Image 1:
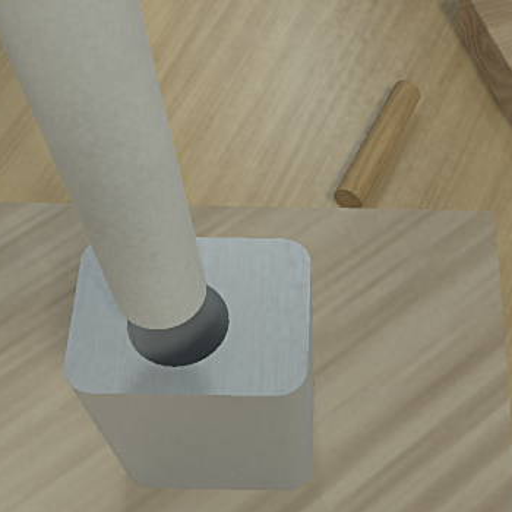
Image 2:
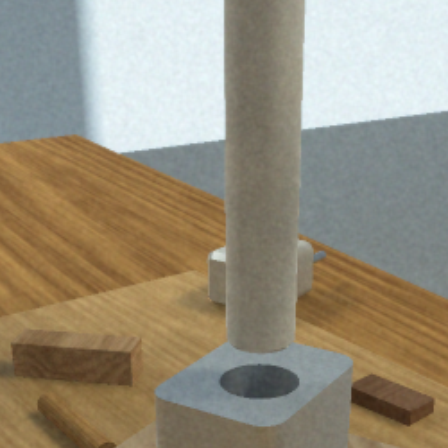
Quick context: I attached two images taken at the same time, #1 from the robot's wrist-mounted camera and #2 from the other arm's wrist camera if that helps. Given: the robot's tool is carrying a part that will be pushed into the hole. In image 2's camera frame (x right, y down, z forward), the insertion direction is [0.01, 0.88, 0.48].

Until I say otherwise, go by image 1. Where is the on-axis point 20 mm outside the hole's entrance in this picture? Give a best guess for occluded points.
(157, 256)

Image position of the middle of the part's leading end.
(161, 292)

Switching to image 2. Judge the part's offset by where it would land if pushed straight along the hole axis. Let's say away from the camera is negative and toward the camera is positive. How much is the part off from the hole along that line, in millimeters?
+1.2 mm

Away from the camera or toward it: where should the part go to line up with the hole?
Away from it

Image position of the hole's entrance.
(259, 380)

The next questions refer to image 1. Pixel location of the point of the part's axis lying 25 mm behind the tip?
(128, 194)

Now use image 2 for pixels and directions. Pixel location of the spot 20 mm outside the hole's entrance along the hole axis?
(260, 299)

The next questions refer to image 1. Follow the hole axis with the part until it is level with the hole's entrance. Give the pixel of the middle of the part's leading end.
(172, 325)

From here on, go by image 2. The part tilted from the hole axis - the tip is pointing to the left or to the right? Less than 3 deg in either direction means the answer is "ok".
ok

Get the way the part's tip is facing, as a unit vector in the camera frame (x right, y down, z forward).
[0.01, 0.88, 0.48]

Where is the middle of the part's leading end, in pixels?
(260, 341)

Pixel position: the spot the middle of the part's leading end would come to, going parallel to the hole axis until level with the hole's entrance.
(260, 383)

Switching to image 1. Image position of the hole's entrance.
(178, 321)

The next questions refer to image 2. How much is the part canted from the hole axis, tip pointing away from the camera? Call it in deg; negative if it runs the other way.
0

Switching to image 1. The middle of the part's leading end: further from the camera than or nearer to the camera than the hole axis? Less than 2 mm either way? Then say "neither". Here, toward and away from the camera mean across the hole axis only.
neither
